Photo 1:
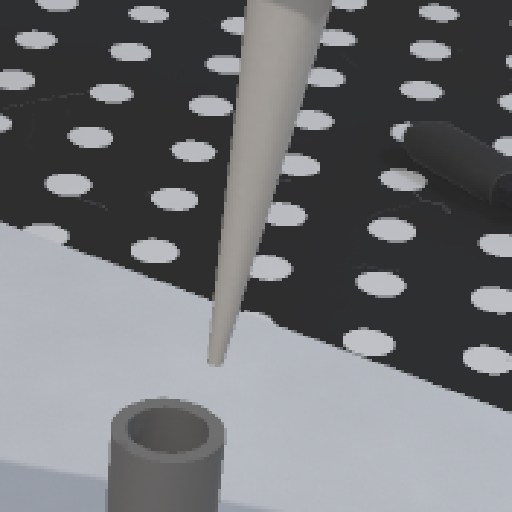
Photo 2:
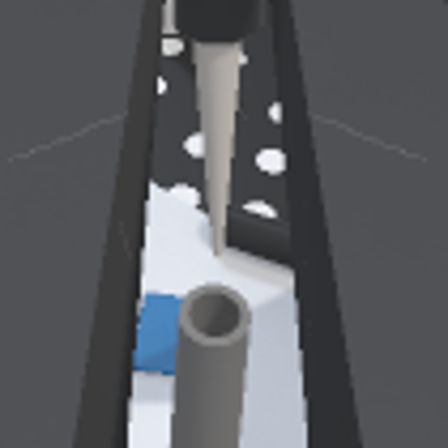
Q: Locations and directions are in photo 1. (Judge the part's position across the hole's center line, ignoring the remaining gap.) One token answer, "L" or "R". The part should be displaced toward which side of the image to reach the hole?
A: L
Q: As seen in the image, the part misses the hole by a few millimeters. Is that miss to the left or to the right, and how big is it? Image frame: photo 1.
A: To the right, 4.3 mm
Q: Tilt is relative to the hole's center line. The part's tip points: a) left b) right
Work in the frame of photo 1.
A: a
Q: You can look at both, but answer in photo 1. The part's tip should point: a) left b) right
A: b
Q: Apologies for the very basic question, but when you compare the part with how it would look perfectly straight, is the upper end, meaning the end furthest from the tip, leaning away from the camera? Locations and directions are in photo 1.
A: Yes
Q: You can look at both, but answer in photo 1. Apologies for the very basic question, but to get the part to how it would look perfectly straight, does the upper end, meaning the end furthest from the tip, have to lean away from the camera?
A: No
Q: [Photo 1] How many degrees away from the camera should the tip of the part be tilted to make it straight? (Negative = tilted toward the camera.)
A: 4°
